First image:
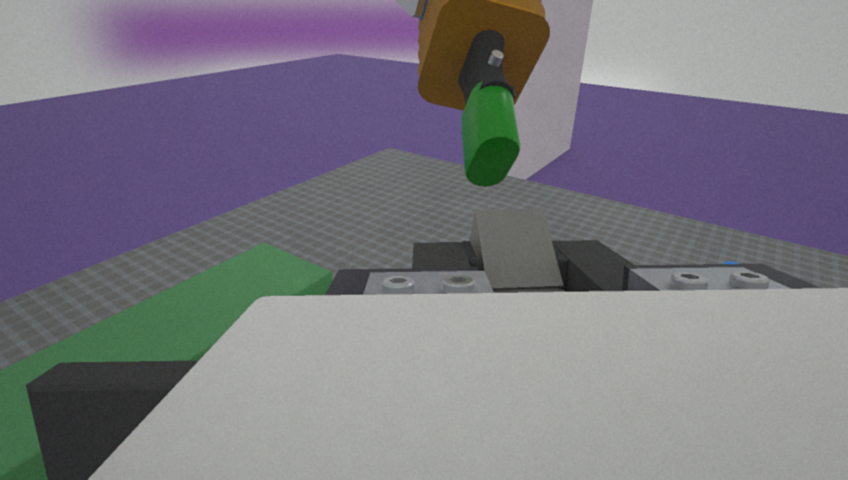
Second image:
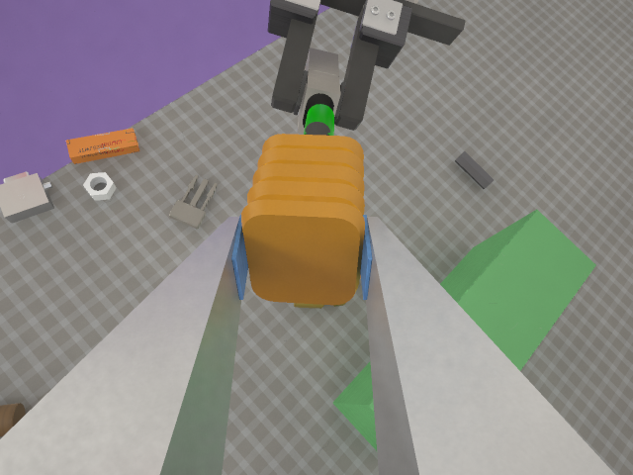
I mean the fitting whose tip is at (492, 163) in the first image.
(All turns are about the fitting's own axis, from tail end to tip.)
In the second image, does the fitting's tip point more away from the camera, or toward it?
away
